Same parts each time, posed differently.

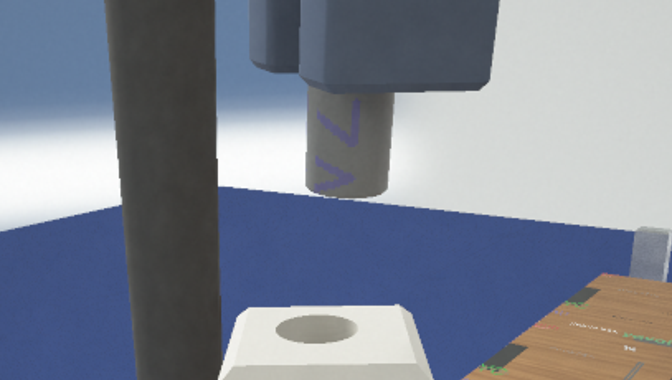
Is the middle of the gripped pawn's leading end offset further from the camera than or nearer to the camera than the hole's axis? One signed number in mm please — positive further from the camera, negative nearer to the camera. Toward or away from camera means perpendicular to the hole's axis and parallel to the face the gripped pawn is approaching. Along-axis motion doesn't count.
1.8
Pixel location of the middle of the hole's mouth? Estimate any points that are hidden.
x=316, y=328
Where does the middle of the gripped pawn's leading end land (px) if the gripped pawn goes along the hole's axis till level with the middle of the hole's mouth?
x=346, y=324
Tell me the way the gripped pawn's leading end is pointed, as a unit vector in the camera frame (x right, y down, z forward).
[-0.03, 0.90, 0.43]

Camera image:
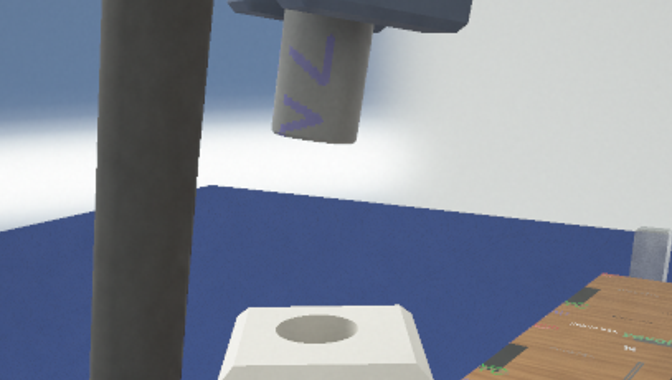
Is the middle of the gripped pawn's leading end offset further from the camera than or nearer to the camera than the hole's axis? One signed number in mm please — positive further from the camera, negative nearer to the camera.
0.0
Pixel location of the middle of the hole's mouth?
x=316, y=328
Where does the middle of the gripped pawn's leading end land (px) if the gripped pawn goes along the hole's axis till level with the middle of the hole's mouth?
x=317, y=328
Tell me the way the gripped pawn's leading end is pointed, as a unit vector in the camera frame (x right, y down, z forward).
[-0.13, 0.93, 0.33]

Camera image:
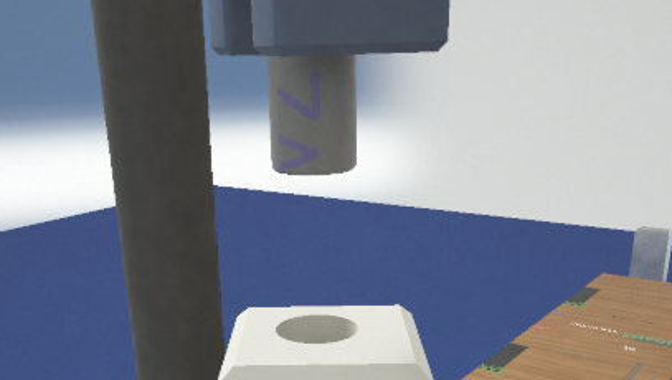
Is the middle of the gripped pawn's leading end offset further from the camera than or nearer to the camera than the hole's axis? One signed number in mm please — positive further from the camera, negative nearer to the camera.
0.0
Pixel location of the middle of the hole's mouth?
x=316, y=328
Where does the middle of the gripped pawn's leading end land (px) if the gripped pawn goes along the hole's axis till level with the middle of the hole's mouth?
x=316, y=328
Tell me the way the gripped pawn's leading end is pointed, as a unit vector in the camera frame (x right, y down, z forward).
[0.02, 0.93, 0.37]

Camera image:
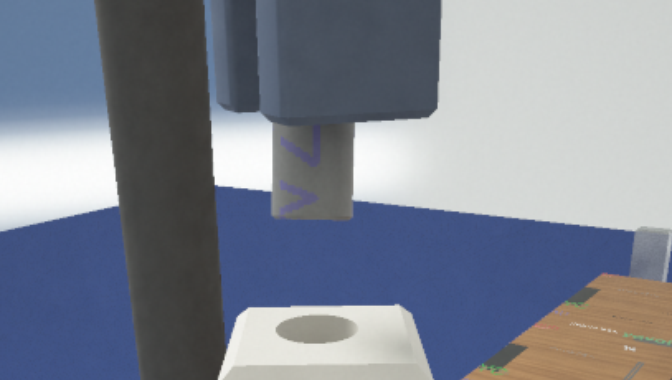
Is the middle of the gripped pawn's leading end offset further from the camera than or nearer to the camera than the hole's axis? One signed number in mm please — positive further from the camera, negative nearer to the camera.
3.0
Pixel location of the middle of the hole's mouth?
x=316, y=328
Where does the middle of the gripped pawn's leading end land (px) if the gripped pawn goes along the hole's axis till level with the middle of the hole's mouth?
x=313, y=322
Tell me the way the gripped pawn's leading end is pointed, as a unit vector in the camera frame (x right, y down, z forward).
[-0.02, 0.99, 0.15]

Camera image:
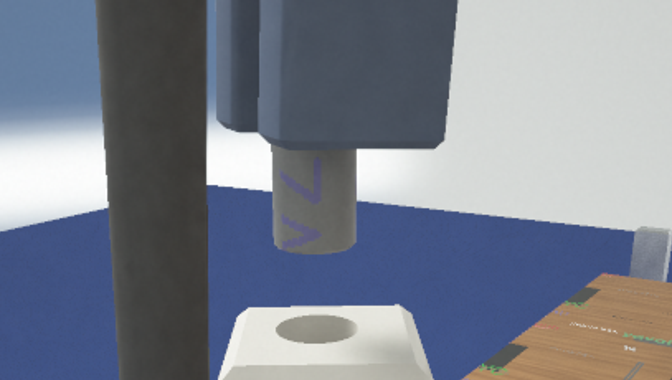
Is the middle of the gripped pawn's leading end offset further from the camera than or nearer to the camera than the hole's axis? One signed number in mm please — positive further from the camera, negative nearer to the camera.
-0.2
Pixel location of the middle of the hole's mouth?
x=316, y=328
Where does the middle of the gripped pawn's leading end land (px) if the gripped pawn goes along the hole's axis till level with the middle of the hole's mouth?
x=316, y=328
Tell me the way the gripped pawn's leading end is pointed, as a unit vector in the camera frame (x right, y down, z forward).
[0.01, 0.93, 0.36]

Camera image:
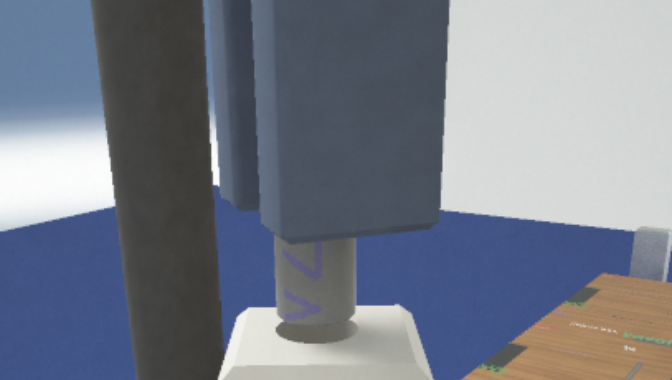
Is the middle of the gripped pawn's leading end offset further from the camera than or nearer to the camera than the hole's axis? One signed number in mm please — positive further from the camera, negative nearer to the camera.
0.1
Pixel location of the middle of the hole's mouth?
x=316, y=328
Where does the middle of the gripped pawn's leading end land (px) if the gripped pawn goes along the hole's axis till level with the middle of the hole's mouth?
x=316, y=328
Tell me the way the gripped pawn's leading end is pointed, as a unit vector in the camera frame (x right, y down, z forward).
[0.02, 0.93, 0.37]

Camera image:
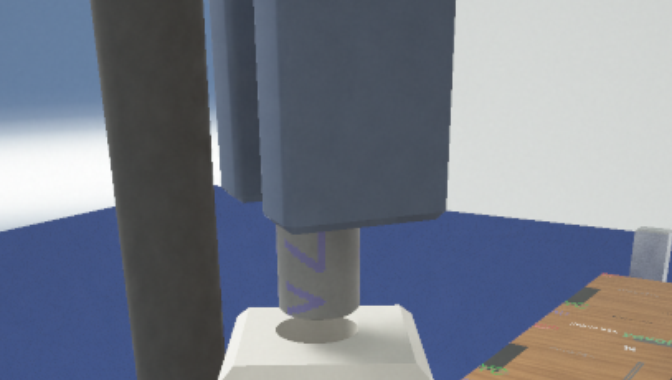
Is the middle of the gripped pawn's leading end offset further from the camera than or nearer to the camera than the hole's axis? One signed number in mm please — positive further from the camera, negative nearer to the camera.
-1.9
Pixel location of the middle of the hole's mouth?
x=316, y=328
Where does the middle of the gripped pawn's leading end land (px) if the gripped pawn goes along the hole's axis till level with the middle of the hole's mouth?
x=319, y=332
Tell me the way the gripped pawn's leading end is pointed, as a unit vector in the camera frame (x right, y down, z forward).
[0.02, 0.93, 0.37]

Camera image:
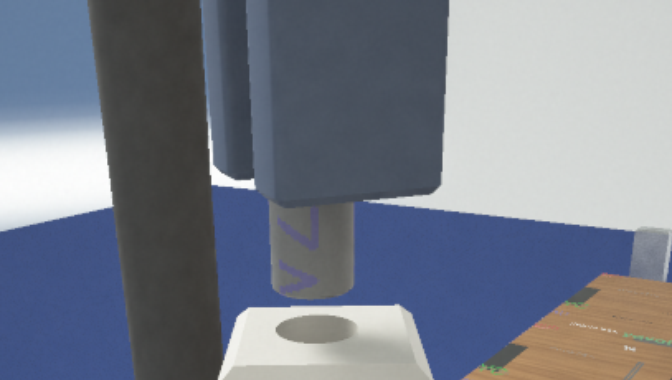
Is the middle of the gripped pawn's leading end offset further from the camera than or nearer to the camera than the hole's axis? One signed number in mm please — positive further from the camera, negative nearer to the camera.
-2.5
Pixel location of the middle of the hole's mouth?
x=316, y=328
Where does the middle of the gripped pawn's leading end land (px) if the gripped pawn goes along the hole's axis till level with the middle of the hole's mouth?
x=313, y=334
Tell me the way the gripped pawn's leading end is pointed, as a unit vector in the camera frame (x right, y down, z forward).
[0.02, 0.93, 0.37]
